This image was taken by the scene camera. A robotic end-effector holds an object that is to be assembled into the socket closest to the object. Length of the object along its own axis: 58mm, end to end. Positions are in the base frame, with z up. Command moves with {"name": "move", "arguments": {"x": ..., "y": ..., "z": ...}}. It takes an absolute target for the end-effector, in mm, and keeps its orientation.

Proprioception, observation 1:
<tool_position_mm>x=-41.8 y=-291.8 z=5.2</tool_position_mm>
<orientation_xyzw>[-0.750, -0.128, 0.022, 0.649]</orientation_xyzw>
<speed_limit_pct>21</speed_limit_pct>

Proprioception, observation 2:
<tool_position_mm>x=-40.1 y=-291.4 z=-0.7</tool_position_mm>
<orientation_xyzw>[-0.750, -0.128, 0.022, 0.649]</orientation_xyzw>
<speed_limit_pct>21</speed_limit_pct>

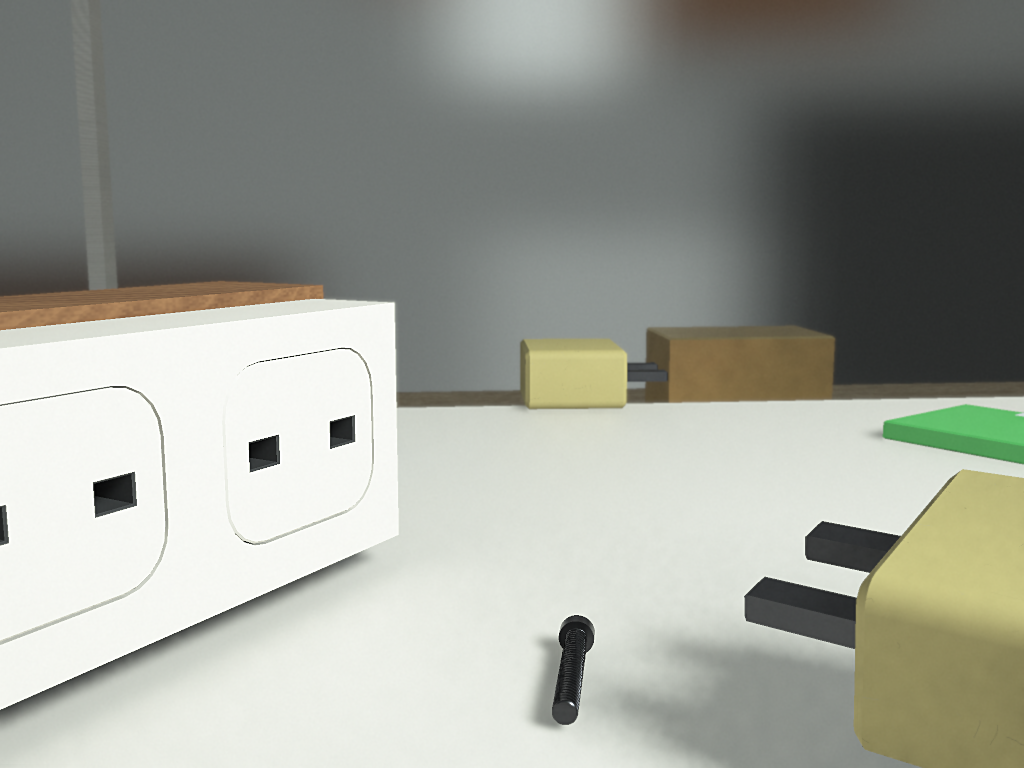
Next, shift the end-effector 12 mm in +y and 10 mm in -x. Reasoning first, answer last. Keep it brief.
Now at x=-40.1 y=-291.4 z=-0.7
Move by x=-10.0 y=12.0 z=0.0
x: -40.1 - 10.0 = -50.1
y: -291.4 + 12.0 = -279.4
z: -0.7 + 0.0 = -0.7
So: {"name": "move", "arguments": {"x": -50.1, "y": -279.4, "z": -0.7}}
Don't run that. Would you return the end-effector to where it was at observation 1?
{"name": "move", "arguments": {"x": -41.8, "y": -291.8, "z": 5.2}}
